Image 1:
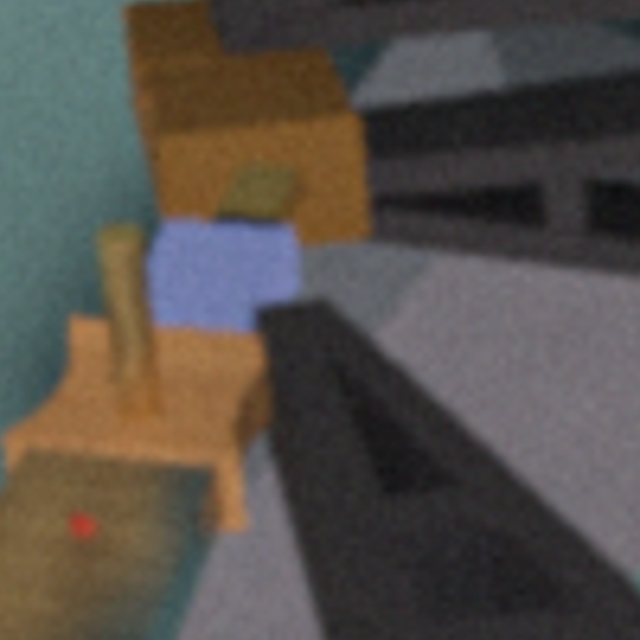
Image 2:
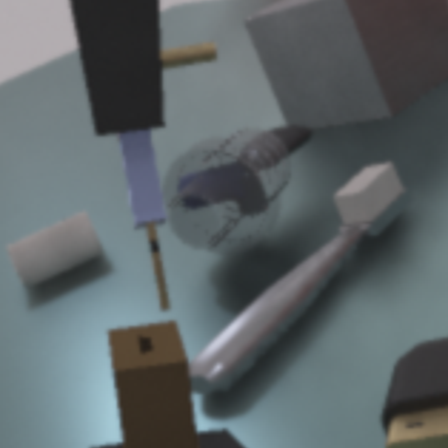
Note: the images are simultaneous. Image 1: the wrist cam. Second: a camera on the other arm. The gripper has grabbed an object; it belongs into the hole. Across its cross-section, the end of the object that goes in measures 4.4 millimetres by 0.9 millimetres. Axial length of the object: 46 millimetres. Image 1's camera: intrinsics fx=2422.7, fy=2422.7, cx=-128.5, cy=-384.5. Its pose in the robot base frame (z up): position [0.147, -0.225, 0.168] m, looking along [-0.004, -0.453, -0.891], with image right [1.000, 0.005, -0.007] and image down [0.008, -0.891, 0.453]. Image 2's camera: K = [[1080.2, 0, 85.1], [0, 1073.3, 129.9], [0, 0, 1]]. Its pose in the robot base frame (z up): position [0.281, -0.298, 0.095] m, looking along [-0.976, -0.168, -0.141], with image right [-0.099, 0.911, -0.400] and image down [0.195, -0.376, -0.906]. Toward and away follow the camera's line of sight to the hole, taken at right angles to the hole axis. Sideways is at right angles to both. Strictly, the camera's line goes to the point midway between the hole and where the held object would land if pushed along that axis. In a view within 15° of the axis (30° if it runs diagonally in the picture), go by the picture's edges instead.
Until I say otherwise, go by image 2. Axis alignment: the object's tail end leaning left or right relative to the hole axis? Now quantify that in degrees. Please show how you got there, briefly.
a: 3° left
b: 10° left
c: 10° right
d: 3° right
Leading end at [166, 310]
10 mm back along its center line: [149, 220]
If it were straight, that would be at [154, 223]
The difference has a component of 4.4 px left
At about 9.2 px/mm, that's 4.4 / 9.2 = 0.5 mm
Its tail end leans asin(0.5 / 10) = 3° that way, so its leading end points right
Answer: a

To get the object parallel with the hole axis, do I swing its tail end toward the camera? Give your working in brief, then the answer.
If it were straight, the object would be seen about 70° from end-on
It's seen about 91° from end-on
Its tail end leans 91 - 70 = 21° away from the camera, so its leading end points toward the camera
Answer: yes

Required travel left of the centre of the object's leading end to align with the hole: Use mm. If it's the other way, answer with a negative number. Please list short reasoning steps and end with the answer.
Leading end at [166, 310], hole at [145, 344]
Gap along the axis ≈ 3.5 mm
Pushed straight in, it lands at [170, 340]
Its miss has a component of 24.6 px right
Scale that way ≈ 9.15 px/mm
Offset = 24.6 / 9.15 = 2.7 mm
Answer: 2.7
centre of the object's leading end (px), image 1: [270, 171]
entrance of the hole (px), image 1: [265, 188]
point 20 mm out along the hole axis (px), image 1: [325, 353]
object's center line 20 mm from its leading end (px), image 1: [184, 353]
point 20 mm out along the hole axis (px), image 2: [122, 168]
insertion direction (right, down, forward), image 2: [0.14, 0.97, 0.18]
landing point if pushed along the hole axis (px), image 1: [260, 146]
